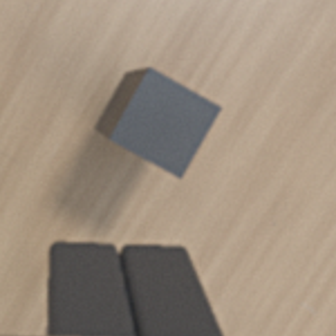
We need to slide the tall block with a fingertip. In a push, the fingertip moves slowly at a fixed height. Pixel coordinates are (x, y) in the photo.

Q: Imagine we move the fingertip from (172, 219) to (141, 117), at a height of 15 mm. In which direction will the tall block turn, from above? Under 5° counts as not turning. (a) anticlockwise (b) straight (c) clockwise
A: b
